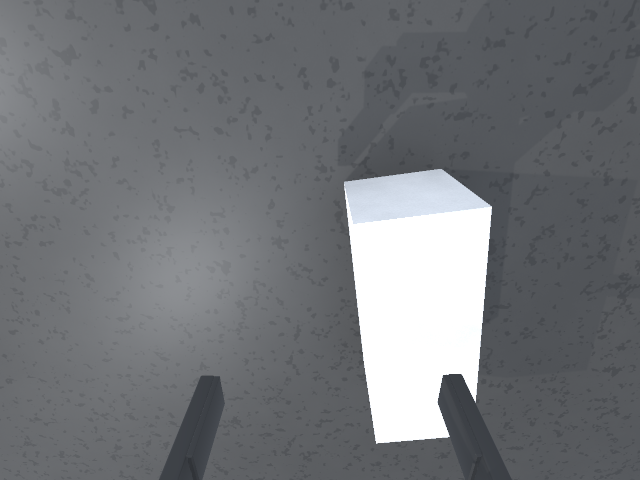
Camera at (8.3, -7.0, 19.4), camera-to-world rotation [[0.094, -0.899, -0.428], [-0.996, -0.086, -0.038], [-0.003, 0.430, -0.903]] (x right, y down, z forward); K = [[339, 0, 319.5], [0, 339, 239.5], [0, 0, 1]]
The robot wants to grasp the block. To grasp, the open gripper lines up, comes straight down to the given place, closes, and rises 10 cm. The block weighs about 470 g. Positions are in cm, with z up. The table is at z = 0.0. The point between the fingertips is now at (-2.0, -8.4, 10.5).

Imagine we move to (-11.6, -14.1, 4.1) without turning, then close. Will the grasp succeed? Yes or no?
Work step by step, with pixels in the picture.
Open fingertips: (337, 418) and (457, 417)
Their height above the table: 4.1 cm
Way in: clear.
Between the pads: nothing. They close 0.2 cm to the side of it.
Answer: No
